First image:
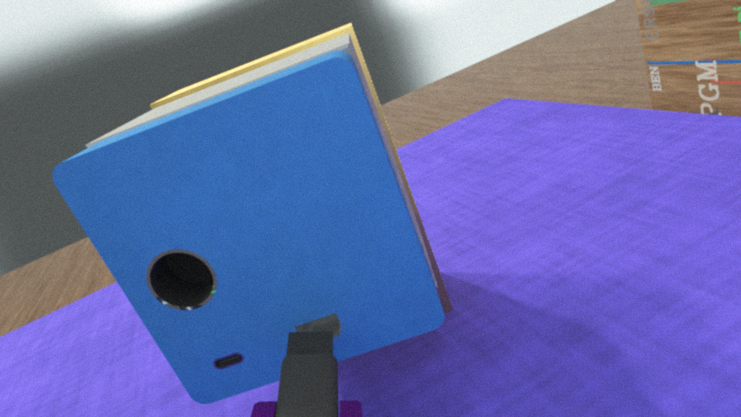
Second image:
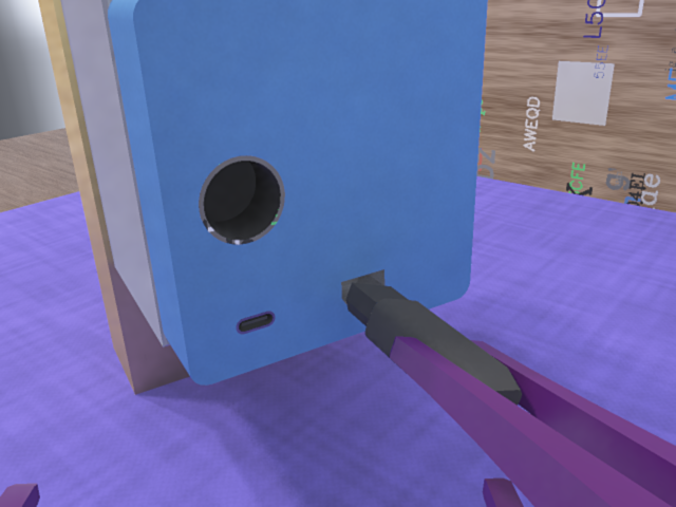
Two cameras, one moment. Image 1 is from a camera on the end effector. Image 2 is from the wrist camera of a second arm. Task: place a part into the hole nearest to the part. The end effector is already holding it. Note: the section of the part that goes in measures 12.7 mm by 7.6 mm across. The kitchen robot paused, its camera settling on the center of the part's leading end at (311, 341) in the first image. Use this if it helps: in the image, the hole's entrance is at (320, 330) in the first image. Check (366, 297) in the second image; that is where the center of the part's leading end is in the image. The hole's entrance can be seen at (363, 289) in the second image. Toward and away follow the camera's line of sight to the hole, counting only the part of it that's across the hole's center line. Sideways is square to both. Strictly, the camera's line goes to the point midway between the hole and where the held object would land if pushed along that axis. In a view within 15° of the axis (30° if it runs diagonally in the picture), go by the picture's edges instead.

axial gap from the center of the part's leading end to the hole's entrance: 4.9 mm
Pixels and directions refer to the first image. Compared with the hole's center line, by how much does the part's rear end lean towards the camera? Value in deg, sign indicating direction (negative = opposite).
-3
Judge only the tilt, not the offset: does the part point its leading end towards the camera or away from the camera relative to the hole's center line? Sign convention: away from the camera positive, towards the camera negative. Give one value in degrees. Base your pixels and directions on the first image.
-3
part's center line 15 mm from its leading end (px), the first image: (309, 378)
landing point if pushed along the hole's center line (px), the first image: (312, 331)
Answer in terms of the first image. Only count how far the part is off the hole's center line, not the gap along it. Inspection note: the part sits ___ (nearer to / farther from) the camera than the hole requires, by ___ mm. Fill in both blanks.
Farther from, 0.7 mm
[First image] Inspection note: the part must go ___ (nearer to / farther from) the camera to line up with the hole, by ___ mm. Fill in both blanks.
Nearer to, 0.7 mm
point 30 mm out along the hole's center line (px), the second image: (437, 341)
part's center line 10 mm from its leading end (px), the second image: (389, 316)
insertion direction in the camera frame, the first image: [-0.04, -0.37, 0.93]
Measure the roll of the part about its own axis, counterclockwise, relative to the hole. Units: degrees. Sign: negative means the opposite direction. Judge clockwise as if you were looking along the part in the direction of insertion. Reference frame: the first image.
-21
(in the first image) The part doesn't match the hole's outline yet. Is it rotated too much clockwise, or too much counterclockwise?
It's rotated too much clockwise.
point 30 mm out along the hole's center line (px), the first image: (314, 402)
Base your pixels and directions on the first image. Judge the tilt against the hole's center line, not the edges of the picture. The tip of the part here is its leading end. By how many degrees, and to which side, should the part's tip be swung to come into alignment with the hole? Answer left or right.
2 degrees, right
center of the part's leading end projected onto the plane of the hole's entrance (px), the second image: (355, 290)
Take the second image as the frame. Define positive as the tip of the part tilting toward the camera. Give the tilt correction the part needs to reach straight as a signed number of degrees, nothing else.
-3
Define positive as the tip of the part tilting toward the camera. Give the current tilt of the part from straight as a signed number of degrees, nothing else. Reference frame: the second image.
3
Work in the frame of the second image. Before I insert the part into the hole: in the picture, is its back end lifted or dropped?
Dropped
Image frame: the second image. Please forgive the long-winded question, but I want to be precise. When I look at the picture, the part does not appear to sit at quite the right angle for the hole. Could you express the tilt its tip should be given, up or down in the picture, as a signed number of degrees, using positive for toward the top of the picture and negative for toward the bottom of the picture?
-2°
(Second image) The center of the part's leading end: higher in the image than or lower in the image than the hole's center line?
lower
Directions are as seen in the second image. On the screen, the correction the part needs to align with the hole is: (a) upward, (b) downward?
(a) upward
